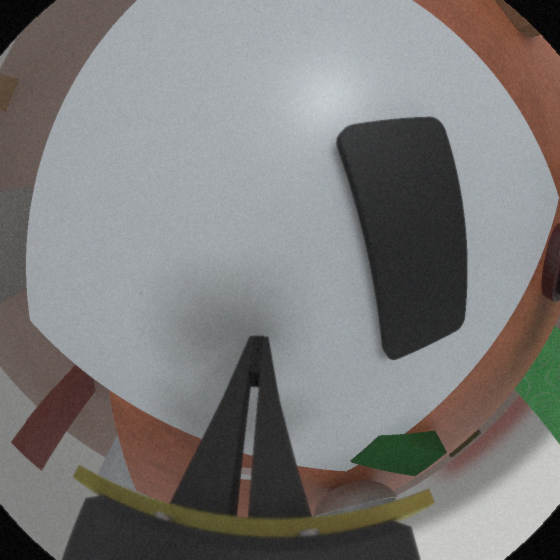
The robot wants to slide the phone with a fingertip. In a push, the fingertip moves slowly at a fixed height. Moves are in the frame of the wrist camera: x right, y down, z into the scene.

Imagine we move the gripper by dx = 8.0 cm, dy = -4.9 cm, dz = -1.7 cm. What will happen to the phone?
It slides along with almost no turn.

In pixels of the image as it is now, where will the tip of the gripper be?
[406, 255]

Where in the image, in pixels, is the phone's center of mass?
[422, 245]
